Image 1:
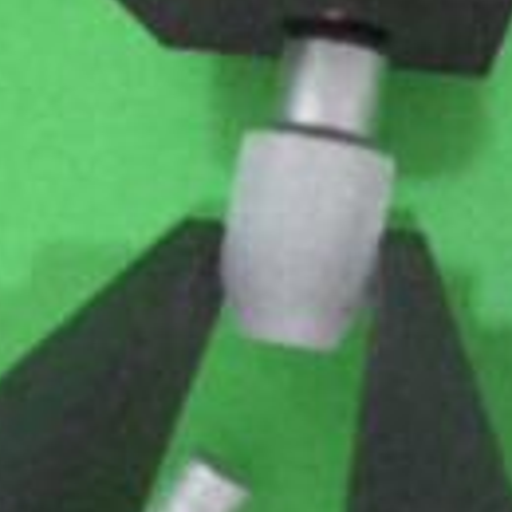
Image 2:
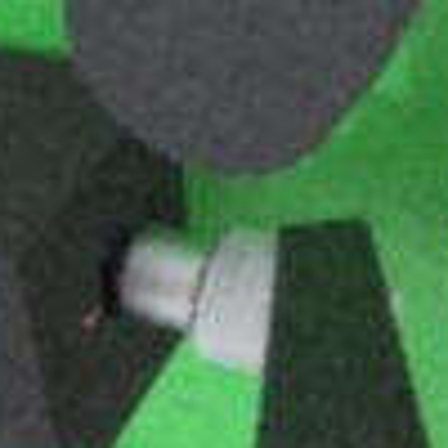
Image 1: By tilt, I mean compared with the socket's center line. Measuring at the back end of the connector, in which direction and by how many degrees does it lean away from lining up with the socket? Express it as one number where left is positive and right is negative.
+4°
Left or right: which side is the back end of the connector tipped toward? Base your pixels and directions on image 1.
Left
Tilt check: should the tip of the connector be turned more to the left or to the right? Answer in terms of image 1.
left
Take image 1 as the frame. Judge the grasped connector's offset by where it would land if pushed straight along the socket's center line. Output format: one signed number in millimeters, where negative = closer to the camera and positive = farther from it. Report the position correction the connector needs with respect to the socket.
-2
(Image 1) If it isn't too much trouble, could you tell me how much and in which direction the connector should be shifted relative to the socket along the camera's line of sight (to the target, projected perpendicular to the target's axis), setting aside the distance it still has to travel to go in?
2 mm toward the camera
